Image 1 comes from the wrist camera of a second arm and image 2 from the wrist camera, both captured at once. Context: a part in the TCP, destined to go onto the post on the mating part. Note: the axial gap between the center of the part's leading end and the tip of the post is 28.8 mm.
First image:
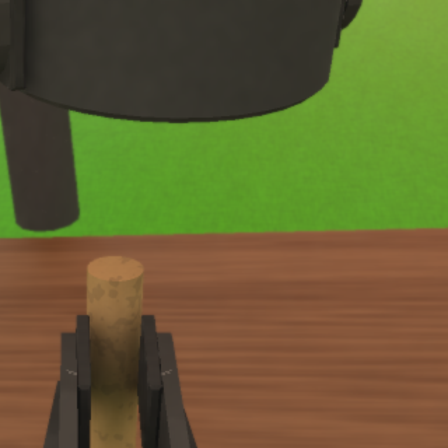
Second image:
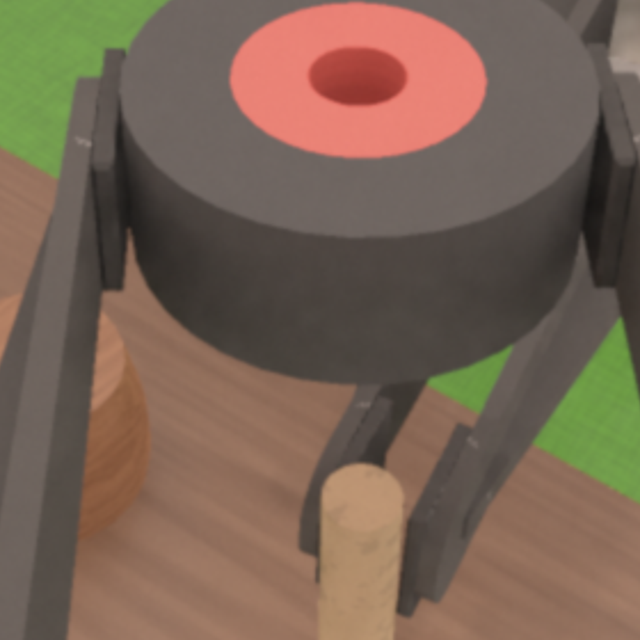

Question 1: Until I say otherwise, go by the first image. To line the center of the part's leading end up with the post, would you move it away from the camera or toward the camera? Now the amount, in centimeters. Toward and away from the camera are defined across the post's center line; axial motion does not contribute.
away, 0.56 cm

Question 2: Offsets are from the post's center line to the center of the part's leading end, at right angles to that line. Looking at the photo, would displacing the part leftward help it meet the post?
Yes

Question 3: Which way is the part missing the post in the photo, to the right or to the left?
It's missing it to the right.

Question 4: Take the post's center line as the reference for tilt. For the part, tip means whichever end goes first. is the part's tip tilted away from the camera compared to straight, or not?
yes

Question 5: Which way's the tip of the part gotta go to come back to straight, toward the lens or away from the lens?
Toward

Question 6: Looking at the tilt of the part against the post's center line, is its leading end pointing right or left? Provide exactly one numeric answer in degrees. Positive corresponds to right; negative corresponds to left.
-1

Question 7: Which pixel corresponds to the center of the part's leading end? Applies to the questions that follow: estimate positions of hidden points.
x=160, y=67

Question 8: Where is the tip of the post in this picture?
x=115, y=268

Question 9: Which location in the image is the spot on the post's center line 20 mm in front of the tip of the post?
x=119, y=125

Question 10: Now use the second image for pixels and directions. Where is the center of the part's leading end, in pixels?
x=353, y=226

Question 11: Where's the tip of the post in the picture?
x=362, y=497

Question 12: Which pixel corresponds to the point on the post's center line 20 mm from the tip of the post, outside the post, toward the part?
x=369, y=356

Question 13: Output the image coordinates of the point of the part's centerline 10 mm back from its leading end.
x=355, y=136

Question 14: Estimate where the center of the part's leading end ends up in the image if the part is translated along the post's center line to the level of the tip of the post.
x=345, y=437

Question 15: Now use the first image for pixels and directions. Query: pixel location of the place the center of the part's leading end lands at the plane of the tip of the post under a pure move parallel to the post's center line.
x=149, y=288
